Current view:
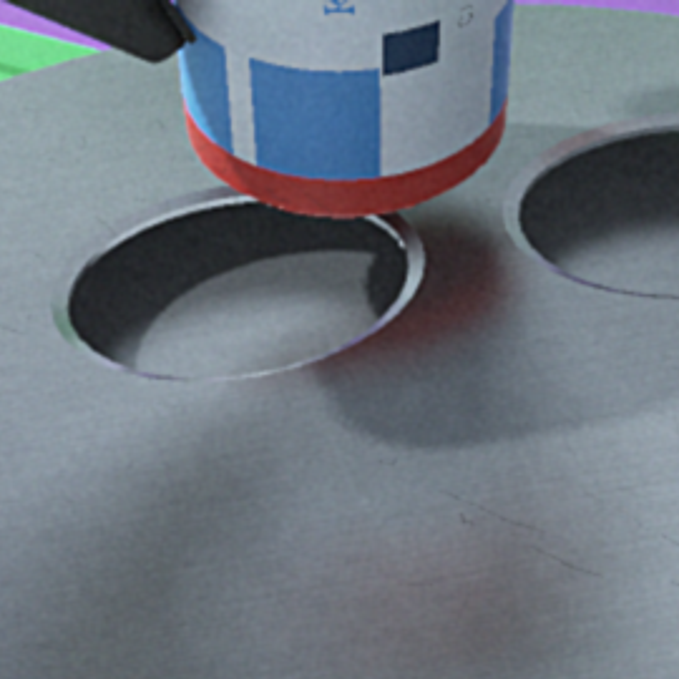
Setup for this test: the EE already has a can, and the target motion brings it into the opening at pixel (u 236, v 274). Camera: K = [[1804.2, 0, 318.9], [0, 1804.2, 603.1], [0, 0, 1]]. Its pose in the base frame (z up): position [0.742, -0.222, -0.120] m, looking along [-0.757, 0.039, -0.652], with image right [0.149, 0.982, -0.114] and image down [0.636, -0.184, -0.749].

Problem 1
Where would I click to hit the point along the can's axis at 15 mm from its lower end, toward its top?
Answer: (344, 26)
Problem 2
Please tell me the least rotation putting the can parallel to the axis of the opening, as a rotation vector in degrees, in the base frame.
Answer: [3, -11, 0]
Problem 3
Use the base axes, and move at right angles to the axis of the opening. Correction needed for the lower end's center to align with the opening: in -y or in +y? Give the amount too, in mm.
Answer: -y, 18.4 mm
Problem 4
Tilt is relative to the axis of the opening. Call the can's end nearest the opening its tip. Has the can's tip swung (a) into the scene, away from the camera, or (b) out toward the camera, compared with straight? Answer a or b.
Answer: a
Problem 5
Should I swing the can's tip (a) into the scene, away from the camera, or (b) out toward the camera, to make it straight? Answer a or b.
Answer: b
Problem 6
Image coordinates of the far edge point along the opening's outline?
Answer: (229, 192)
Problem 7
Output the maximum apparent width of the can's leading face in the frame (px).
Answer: 287 px
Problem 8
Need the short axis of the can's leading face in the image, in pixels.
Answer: 177 px
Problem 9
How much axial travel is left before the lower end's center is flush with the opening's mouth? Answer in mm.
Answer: 10.1 mm
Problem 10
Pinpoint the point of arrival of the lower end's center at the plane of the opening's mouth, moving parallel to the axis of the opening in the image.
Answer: (354, 192)
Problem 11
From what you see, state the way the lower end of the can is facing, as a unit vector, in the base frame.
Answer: [-0.19, -0.06, -0.98]
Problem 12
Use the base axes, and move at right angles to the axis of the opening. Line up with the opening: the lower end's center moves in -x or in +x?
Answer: +x
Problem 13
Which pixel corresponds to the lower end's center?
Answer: (346, 124)
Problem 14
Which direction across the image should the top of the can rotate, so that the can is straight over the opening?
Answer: Left
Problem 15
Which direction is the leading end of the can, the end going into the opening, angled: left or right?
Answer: left
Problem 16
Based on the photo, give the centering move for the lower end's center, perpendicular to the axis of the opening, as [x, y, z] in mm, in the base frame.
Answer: [16.2, -18.4, 0.0]
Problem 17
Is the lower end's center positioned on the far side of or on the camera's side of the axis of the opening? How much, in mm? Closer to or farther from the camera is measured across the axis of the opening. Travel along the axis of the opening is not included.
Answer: far side, 17.5 mm
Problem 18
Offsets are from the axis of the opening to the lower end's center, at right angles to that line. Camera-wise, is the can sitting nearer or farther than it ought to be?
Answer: farther
